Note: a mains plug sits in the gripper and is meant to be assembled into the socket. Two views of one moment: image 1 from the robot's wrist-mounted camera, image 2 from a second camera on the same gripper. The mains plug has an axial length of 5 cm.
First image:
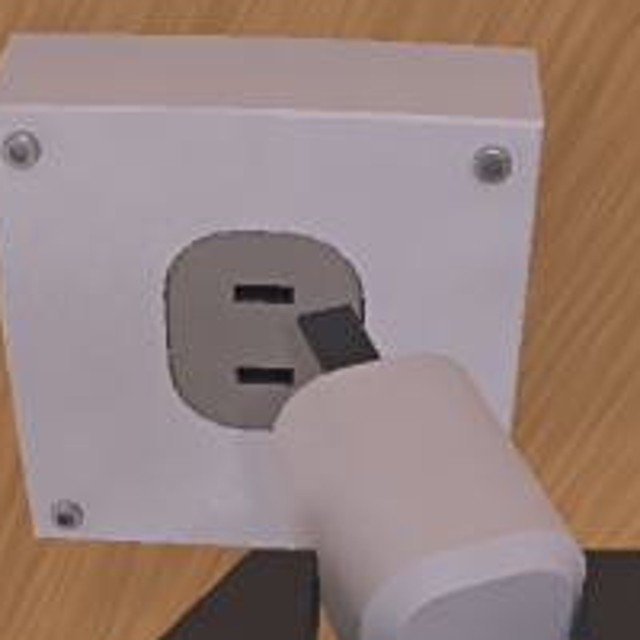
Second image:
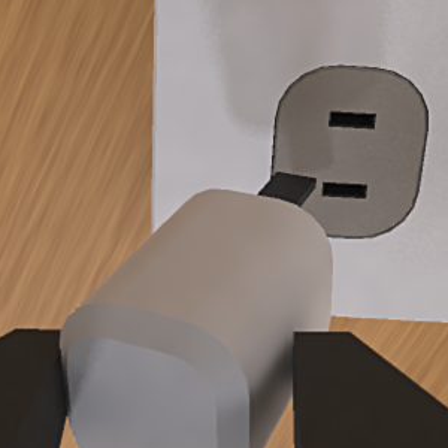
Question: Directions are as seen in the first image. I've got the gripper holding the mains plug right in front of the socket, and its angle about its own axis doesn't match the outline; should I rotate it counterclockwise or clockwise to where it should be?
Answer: Rotate it 3° clockwise.
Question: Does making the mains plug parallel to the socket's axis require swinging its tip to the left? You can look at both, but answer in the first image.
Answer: no
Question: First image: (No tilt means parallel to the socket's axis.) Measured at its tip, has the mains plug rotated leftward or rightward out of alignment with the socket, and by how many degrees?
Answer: Leftward, 21°
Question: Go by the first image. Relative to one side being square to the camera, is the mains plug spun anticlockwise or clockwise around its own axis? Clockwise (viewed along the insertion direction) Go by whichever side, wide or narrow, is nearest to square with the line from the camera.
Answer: clockwise
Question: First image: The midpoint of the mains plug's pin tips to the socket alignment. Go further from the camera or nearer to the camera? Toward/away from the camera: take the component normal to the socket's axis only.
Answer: further
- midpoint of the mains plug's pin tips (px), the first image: [325, 357]
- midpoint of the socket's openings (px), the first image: [264, 335]
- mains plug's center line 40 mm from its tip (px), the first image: [447, 583]
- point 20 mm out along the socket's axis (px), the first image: [248, 437]
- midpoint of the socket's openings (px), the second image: [348, 155]
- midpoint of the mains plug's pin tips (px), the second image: [296, 215]
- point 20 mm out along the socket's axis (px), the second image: [359, 213]
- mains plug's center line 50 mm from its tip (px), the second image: [141, 419]
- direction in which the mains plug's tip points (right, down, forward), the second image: [0.36, -0.37, 0.86]
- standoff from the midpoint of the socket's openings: 11.3 mm
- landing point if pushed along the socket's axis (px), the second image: [294, 182]
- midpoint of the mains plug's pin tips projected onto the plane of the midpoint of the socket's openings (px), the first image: [331, 302]
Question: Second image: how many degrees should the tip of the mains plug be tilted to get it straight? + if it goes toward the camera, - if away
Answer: +3°
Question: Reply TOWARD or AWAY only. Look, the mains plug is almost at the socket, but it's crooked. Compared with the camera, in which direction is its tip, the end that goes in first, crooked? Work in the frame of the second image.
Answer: AWAY
